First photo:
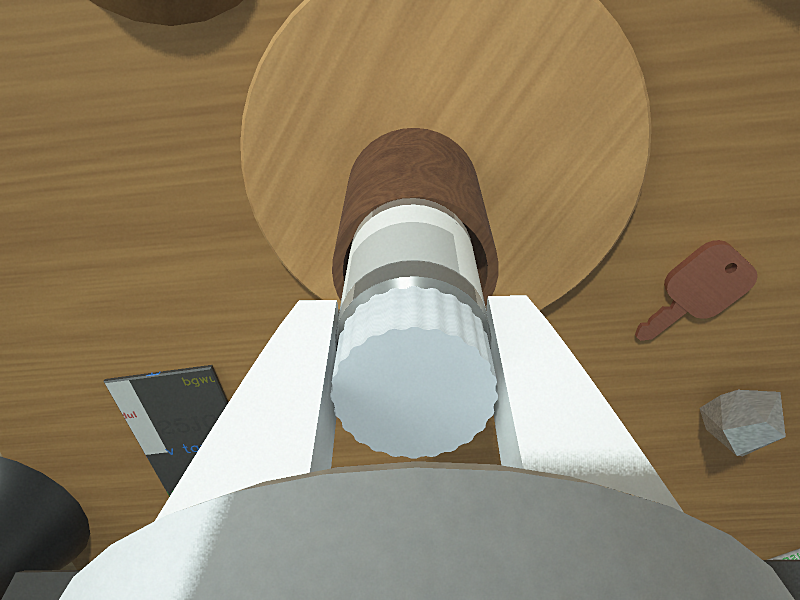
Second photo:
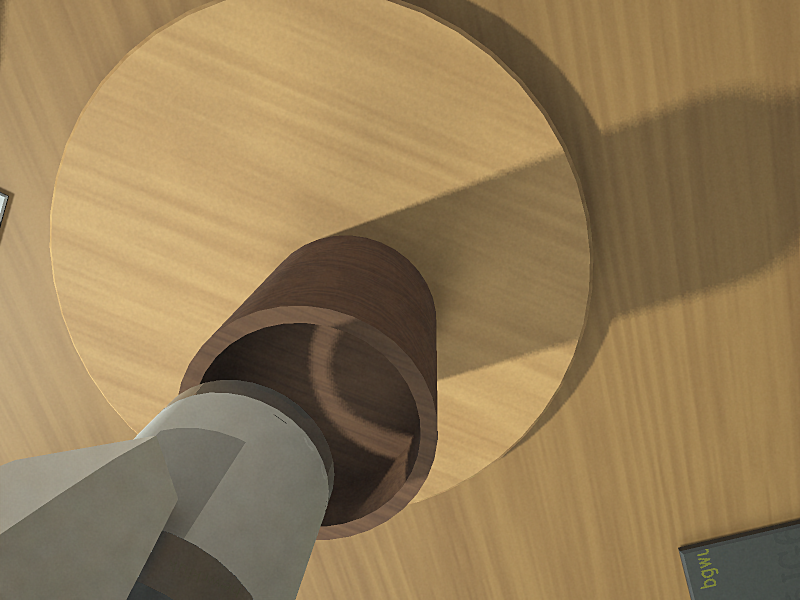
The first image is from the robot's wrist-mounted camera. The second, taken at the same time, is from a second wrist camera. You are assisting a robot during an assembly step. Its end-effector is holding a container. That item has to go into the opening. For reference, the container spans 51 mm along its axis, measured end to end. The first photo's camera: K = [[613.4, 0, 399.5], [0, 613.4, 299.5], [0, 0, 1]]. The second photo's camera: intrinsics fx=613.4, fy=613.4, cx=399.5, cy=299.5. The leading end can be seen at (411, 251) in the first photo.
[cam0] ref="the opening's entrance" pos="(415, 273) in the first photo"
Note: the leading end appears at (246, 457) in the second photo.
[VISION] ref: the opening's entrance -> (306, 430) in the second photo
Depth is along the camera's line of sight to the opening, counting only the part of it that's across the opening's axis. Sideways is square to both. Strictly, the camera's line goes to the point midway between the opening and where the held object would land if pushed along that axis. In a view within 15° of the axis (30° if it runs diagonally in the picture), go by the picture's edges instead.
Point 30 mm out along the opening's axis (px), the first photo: (417, 351)
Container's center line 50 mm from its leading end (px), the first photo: (414, 391)
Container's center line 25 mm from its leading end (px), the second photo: (167, 586)
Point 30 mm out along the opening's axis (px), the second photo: (249, 576)
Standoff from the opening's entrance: 4.2 mm
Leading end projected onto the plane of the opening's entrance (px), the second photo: (254, 442)
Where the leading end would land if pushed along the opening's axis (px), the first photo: (411, 242)
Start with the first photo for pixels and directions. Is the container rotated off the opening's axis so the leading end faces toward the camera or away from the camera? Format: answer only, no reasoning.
Away
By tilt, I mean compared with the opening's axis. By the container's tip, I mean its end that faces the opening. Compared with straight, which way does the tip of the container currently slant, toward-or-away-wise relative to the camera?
Away from the camera
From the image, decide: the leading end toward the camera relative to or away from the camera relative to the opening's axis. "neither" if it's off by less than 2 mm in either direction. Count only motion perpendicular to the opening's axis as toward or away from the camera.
Toward
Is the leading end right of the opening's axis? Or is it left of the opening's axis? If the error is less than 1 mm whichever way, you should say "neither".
neither
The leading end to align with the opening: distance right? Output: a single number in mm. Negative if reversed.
0.7
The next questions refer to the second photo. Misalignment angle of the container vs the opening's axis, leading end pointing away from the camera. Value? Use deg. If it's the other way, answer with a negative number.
-2
